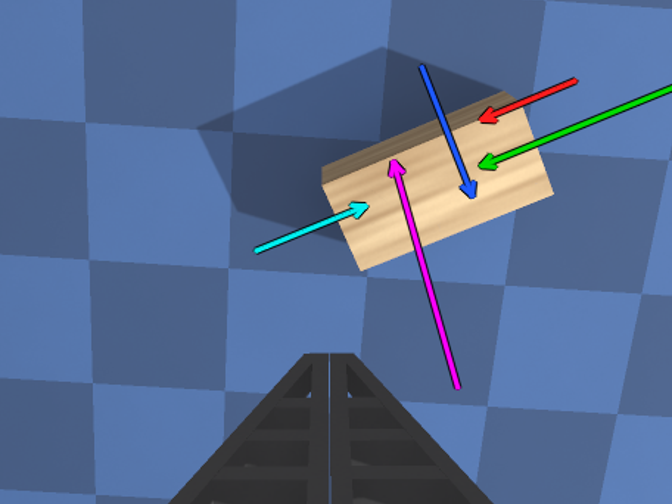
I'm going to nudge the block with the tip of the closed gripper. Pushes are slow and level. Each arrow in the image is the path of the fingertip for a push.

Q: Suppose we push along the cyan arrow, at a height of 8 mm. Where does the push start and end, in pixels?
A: From [256, 250] to [365, 206]

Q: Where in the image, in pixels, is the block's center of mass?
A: [433, 180]

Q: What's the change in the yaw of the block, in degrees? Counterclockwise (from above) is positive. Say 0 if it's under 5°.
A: 0
